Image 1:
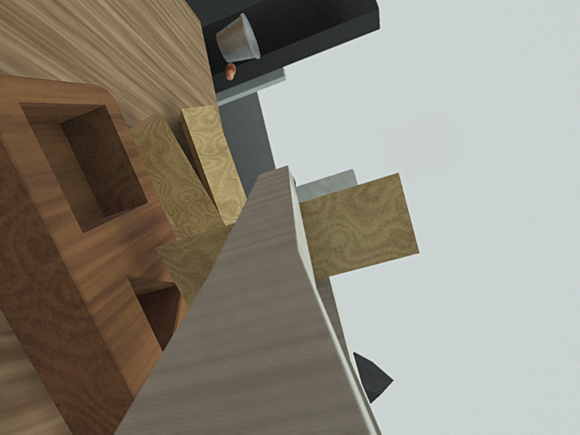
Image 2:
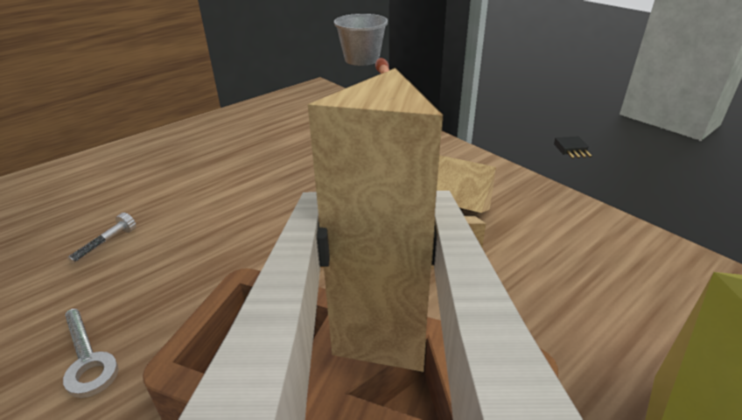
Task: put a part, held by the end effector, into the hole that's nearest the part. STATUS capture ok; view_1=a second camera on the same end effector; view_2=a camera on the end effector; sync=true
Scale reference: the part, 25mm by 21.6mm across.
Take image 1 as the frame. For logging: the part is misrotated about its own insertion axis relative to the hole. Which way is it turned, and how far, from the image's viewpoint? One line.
counterclockwise 8 degrees
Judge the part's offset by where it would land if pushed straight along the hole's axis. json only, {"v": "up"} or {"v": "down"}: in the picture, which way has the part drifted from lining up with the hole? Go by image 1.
{"v": "up"}
